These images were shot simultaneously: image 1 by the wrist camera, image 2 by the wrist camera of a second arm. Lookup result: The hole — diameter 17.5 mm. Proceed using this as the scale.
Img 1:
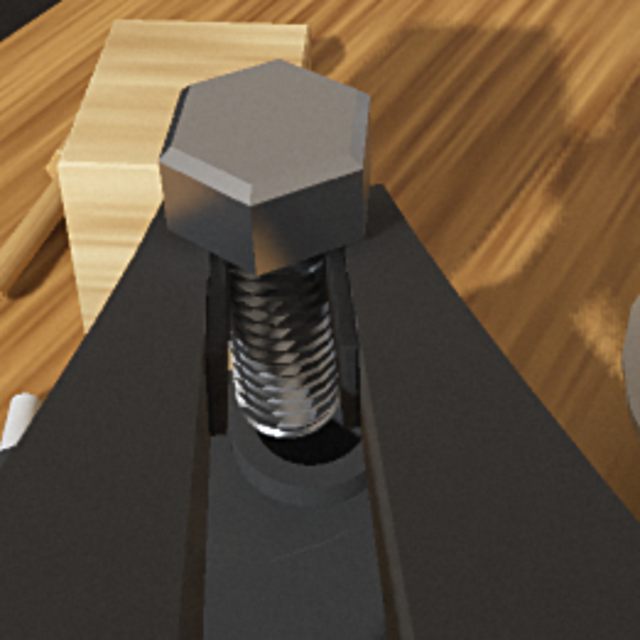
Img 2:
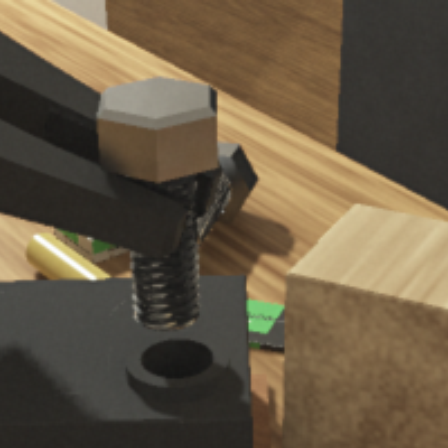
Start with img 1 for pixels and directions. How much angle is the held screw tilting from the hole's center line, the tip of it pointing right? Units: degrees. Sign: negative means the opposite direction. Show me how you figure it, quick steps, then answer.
Tip at [289, 395]
50 mm back along its center line: [267, 129]
If it were straight, that would be at [277, 128]
The difference has a component of 10.5 px left
At about 7.96 px/mm, that's 10.5 / 7.96 = 1.3 mm
Its upper end leans asin(1.3 / 50) = 1° that way, so its tip points right
So: 1
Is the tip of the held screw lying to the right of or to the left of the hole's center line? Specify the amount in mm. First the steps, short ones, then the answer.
Tip at [289, 395], hole at [311, 415]
Gap along the axis ≈ 9.2 mm
Pushed straight in, it lands at [290, 436]
Its miss has a component of 20.8 px left
Scale that way ≈ 6.55 px/mm
Offset = 20.8 / 6.55 = 3.2 mm
So: 3.2 mm left
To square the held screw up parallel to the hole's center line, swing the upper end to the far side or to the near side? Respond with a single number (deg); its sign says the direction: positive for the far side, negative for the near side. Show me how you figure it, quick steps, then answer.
Tip at [289, 395]
50 mm back along its center line: [267, 129]
If it were straight, that would be at [277, 128]
The difference has a component of 0.4 px to the near side
At about 5.01 px/mm, that's 0.4 / 5.01 = 0.1 mm
Its upper end leans asin(0.1 / 50) = 0° that way
So: 0
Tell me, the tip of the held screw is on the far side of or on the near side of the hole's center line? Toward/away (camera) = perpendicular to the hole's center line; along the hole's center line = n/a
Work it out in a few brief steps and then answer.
Img 1: tip at [289, 395], hole at [311, 415]
Img 2: tip at [166, 315], hole at [177, 358]
Let g be the gap along the axis, d the offset away from img 1's camera, and s the offset to the right in img 1
s ≈ -3.2 mm
In img 1 it looks 2.9 mm out along the axis: 0.62 g + 0.78 d + 0.01 s = 2.9
In img 2 it looks 10.1 mm out along the axis: 0.85 g - 0.22 d - 0.49 s = 10.1
Solving: g = 9.1 mm, d = -3.5 mm
So: near side
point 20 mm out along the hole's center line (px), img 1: [308, 324]
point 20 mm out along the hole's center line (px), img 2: [173, 283]
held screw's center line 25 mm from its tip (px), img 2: [162, 216]
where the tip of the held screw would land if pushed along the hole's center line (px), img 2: [168, 349]
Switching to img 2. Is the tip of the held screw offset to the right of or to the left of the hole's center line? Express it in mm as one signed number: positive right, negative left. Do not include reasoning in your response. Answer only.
-1.9
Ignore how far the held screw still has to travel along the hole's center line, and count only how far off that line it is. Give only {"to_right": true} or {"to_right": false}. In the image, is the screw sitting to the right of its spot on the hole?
{"to_right": false}
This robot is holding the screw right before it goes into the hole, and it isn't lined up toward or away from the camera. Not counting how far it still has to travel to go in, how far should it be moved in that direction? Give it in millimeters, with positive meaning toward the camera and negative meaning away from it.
+4.3 mm
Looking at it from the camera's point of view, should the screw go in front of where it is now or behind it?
front
